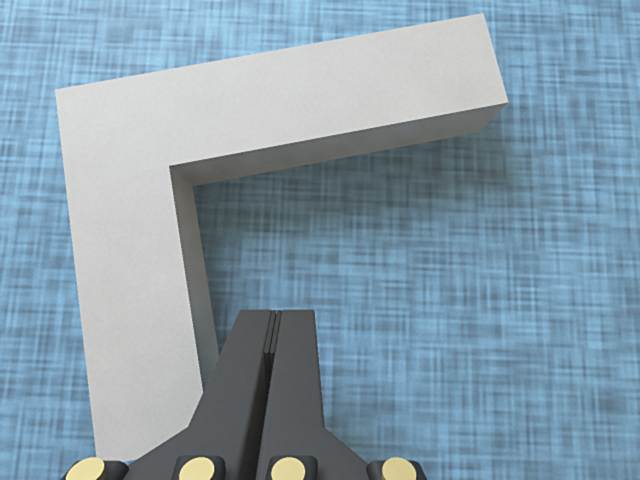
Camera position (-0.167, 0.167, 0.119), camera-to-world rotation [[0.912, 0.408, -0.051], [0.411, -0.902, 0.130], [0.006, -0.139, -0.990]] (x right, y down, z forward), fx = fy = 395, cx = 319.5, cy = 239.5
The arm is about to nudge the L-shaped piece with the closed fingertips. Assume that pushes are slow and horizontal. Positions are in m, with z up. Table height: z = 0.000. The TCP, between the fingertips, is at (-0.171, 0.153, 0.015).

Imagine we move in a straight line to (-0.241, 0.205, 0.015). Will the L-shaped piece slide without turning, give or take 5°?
No

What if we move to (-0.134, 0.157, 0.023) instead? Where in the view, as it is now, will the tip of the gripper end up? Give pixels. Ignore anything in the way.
(427, 392)

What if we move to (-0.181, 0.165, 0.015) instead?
(262, 280)

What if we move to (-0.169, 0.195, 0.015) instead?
(352, 195)
